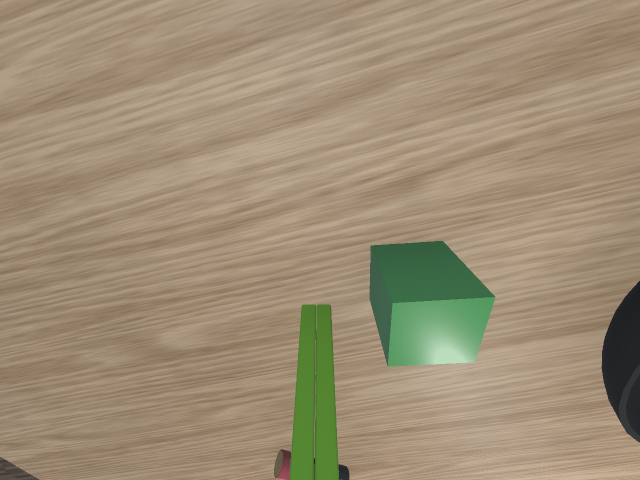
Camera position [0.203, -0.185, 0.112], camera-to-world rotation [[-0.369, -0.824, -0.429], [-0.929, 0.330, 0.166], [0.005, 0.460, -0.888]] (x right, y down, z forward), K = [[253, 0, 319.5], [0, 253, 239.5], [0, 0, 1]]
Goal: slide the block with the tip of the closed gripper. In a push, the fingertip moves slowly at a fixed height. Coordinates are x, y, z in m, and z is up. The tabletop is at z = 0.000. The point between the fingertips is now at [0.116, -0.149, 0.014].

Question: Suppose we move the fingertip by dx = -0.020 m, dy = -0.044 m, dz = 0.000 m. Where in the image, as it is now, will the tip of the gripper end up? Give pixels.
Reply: [408, 316]

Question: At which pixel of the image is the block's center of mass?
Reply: [417, 298]

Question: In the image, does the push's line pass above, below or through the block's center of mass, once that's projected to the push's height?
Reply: Below it

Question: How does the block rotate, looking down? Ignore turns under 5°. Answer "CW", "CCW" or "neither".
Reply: CCW

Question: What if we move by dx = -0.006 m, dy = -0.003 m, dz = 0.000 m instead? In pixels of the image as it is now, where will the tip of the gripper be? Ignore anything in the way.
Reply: [325, 320]

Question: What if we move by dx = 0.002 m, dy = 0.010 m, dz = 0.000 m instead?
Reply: [296, 317]

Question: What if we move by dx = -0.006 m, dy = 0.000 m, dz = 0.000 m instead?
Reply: [320, 321]
